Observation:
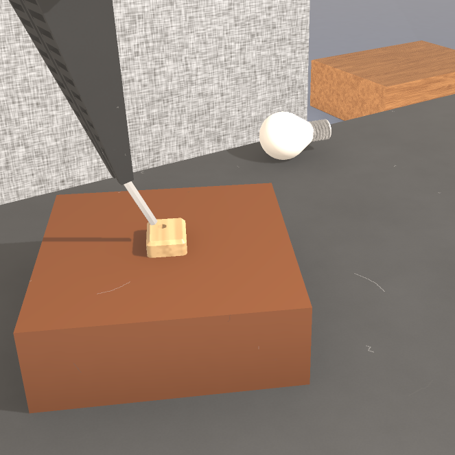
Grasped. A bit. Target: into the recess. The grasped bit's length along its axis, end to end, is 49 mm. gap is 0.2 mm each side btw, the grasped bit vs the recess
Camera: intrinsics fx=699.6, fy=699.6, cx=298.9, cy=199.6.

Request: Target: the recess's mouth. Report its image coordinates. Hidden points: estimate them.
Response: (162, 226)

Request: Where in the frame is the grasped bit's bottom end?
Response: (153, 222)

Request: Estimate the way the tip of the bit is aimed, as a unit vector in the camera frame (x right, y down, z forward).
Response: [0.30, 0.68, 0.67]

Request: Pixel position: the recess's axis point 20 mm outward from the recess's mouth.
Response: (159, 190)

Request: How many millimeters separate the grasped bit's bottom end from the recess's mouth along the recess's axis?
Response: 3.6 mm

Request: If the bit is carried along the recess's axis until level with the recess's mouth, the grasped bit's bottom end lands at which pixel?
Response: (154, 229)

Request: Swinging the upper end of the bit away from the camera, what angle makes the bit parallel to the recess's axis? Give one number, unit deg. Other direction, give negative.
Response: +14

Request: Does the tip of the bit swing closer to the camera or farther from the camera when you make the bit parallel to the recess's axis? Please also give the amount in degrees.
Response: Closer, 14 deg

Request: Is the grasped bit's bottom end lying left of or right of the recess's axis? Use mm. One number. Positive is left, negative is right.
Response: +3.9

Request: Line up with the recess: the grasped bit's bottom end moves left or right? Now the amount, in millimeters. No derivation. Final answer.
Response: Right, 3.9 mm

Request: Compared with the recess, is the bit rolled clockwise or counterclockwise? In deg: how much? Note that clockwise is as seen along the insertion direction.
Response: Can't tell exactly from this view: somewhere between 15 deg clockwise and 37 deg counterclockwise. A closer look or another angle would help.
